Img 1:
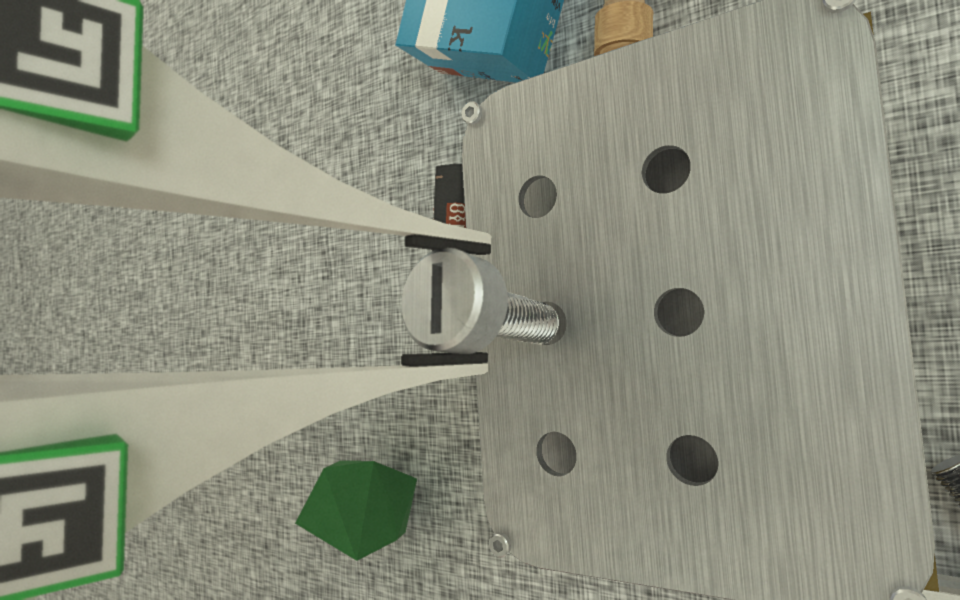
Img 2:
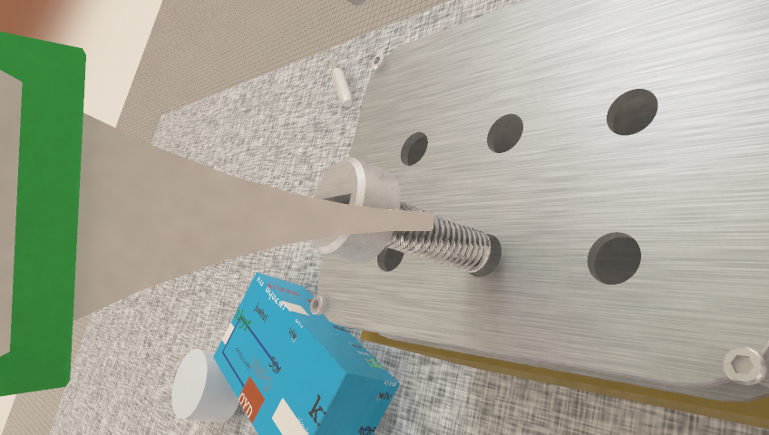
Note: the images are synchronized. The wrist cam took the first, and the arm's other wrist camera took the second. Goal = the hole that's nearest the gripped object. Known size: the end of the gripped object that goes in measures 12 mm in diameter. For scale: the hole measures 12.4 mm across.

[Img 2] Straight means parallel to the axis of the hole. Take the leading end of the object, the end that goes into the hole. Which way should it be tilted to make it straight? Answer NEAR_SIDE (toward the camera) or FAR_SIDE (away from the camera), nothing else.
FAR_SIDE
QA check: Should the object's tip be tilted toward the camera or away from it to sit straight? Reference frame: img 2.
The tip should be tilted 6° away from the camera.
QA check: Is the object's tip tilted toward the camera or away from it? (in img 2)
The tip is tilted 6° toward the camera.
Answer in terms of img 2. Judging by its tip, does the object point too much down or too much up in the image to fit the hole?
up
